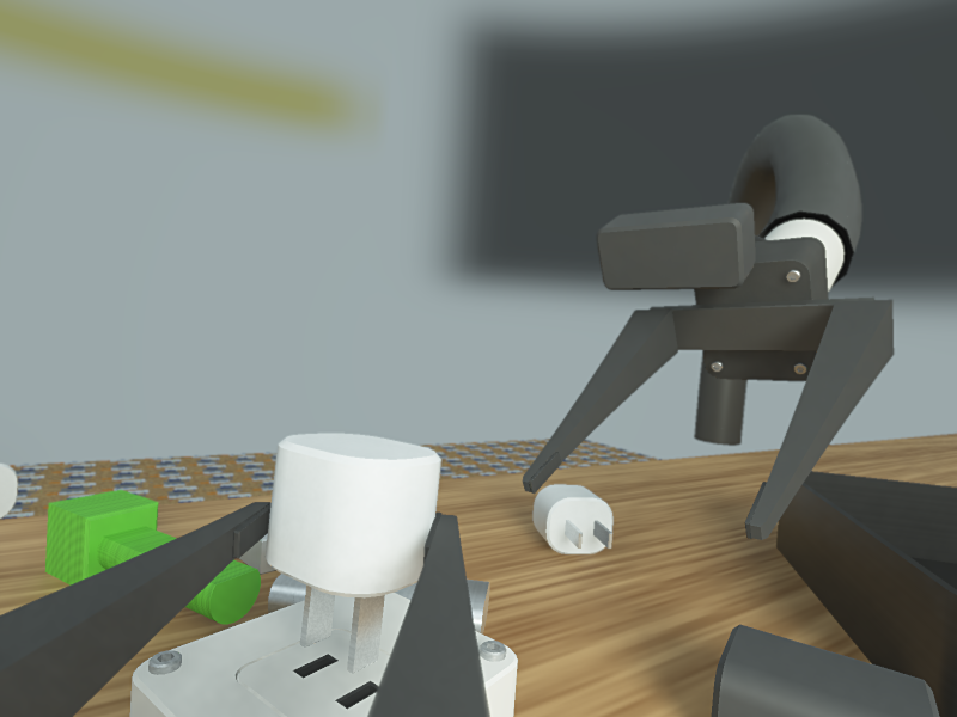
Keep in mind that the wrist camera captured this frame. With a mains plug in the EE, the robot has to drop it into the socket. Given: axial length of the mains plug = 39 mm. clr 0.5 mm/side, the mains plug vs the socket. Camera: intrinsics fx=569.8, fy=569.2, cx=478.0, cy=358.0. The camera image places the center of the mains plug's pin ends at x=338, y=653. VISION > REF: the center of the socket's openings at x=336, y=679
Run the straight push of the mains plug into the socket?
No. Swing the mains plug's tail end 2° left and 2° toward the camera, pivoting on its bottom. Twist it 4° clockwise, as seen from its tail end. Then guide it straight in.

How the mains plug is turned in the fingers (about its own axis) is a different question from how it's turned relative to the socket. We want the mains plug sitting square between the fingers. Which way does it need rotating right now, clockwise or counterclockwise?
It needs rotating counterclockwise, by 32°.

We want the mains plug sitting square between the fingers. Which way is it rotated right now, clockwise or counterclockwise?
Right now it's rotated clockwise, by 32°.
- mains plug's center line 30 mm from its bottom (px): x=355, y=494
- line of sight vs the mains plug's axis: 63°
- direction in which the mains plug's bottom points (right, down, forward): [-0.11, 0.99, -0.01]
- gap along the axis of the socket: 4.6 mm
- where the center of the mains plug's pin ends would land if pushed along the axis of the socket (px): x=336, y=677
